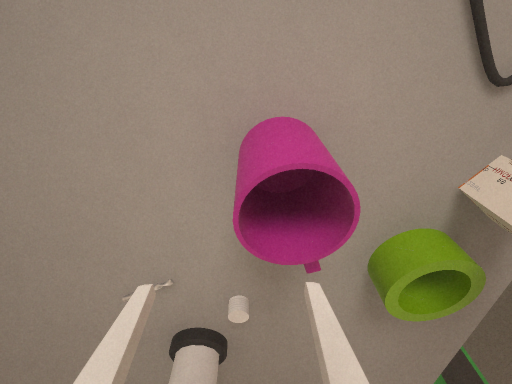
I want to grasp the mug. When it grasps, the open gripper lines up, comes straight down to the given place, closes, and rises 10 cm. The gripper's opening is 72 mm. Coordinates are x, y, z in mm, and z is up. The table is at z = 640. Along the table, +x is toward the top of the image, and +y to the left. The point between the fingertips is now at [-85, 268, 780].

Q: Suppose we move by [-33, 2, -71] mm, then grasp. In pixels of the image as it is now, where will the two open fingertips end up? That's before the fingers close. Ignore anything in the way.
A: [189, 239] and [280, 238]

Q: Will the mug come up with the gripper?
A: No.

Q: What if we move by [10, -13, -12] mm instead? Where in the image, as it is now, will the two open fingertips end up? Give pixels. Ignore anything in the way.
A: [183, 255] and [327, 253]

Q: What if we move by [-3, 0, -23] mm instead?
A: [169, 256] and [296, 255]

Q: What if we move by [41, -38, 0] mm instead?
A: [229, 219] and [410, 217]

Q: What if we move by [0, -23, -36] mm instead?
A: [212, 236] and [331, 235]

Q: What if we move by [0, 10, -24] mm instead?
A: [150, 252] and [279, 251]

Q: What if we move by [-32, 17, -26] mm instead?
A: [152, 287] and [266, 285]

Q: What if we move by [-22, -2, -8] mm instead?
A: [171, 301] and [300, 299]

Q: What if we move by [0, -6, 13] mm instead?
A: [158, 314] and [323, 311]
